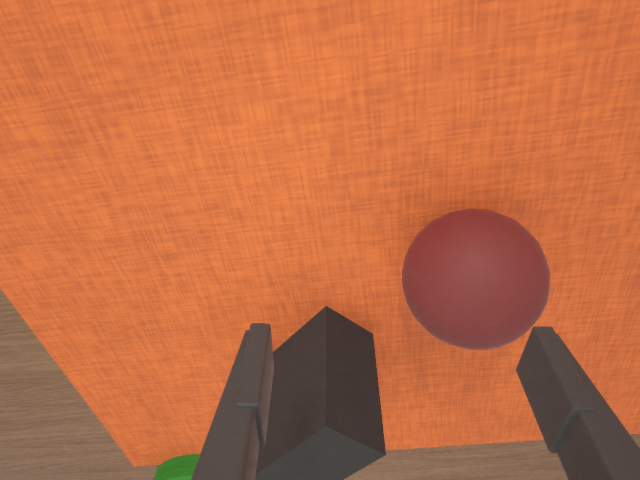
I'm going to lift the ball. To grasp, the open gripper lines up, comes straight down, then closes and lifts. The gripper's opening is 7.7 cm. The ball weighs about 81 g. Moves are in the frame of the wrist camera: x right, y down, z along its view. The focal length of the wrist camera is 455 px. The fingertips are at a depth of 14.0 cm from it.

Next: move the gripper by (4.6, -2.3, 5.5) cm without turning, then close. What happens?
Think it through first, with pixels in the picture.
Open fingertips: (392, 263) and (572, 265)
Their height above the table: 3.8 cm
Way in: clear.
The fingers overlap it by 2.4 cm from their tips.
Width at the pads: 6.0 cm
Once gripped, the pads press on it about 15° from head-on.
Weight: about 81 g
Center of mass: (472, 278), 1.4 cm horizontally from the middle of where it's gripped
The pads can hold that.
Answer: It's held firmly, and lifts cleanly.

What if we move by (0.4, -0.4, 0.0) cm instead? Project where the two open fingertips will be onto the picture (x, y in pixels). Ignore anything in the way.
(285, 332) and (536, 334)

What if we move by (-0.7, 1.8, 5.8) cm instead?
(270, 356) and (447, 358)

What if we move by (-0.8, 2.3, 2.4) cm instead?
(258, 392) and (472, 395)

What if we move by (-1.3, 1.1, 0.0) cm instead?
(229, 381) and (479, 384)

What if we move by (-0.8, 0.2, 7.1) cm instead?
(272, 313) and (438, 315)

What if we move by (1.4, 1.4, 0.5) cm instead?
(317, 385) and (559, 388)

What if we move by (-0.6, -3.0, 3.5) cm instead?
(266, 245) and (466, 247)
